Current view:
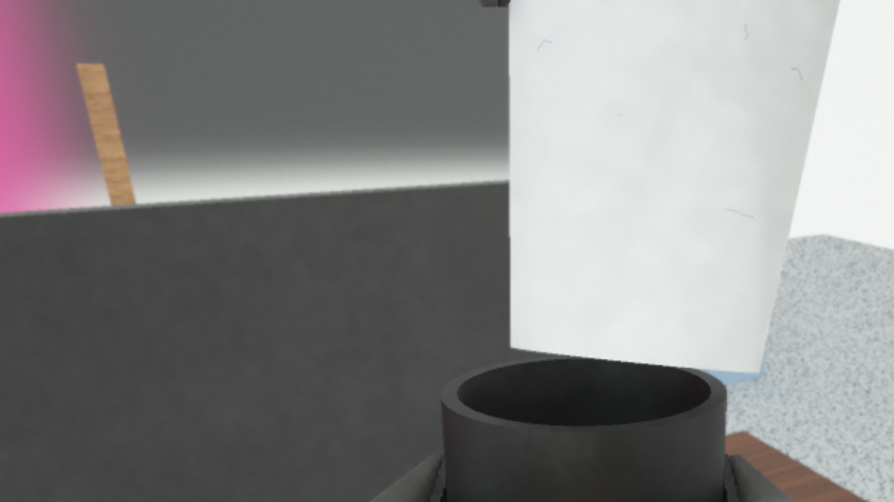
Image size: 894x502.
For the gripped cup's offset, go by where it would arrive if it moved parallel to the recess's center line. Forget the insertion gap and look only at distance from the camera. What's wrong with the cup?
Too close to the camera.

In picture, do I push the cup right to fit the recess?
No

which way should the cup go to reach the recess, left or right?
left

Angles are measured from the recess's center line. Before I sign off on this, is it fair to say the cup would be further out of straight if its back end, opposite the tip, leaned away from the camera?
Yes

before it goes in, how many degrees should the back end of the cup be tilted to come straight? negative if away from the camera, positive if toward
+12°

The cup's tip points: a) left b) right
a

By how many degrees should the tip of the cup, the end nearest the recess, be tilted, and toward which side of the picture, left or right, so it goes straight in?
6° to the right
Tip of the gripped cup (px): [634, 359]
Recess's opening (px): [584, 387]
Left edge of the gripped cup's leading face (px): [511, 346]
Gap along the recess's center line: 5.6 mm
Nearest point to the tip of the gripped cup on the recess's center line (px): [584, 346]
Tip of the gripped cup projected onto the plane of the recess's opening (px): [634, 402]
